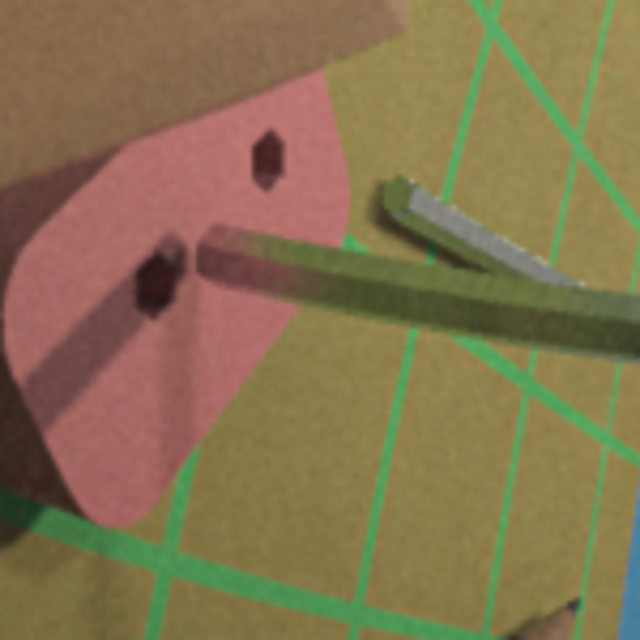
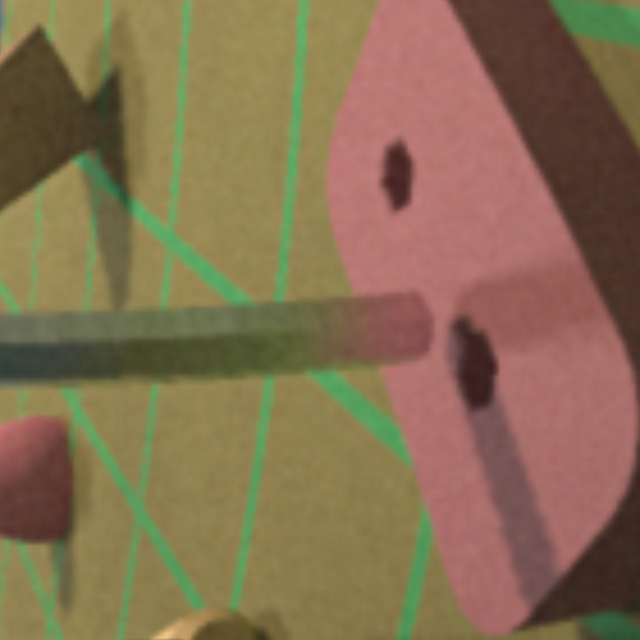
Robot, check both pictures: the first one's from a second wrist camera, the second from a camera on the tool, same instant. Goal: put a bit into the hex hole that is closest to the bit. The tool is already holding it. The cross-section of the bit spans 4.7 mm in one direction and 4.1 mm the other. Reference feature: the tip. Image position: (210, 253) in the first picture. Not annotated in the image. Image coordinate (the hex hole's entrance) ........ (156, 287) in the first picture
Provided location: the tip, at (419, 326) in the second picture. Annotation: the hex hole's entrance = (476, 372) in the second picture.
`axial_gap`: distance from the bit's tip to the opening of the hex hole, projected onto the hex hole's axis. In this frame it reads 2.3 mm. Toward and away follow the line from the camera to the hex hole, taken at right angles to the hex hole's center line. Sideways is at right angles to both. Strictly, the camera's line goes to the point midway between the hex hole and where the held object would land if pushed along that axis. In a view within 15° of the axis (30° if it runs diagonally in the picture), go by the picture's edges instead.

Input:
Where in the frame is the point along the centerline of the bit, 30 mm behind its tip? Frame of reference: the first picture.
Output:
(597, 324)
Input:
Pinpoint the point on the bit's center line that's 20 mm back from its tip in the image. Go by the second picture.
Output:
(108, 348)
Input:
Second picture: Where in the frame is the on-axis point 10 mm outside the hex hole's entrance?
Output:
(326, 388)
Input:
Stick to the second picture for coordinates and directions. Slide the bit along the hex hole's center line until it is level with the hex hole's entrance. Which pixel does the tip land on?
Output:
(452, 323)
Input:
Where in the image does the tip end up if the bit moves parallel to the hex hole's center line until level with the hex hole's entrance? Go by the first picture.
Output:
(185, 247)
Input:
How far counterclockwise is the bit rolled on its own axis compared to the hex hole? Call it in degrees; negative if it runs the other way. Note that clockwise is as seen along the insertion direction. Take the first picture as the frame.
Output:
5
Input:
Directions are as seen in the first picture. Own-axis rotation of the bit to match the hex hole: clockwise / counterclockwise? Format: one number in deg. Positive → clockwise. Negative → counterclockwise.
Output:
5
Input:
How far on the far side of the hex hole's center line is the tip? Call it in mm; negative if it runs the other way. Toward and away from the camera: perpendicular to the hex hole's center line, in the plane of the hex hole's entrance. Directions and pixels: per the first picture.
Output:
2.8
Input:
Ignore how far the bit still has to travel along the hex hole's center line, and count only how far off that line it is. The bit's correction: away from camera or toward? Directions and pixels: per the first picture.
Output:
Toward the camera.
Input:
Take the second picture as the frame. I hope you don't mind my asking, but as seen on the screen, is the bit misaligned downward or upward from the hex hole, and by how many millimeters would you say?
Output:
Upward, 3.2 mm
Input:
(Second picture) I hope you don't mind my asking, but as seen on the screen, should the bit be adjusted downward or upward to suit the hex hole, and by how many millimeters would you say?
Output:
Downward, 3.2 mm
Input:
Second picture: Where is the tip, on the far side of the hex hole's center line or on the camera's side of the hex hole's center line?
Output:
Far side
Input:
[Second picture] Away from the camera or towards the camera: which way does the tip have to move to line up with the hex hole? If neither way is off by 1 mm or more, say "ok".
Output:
Towards
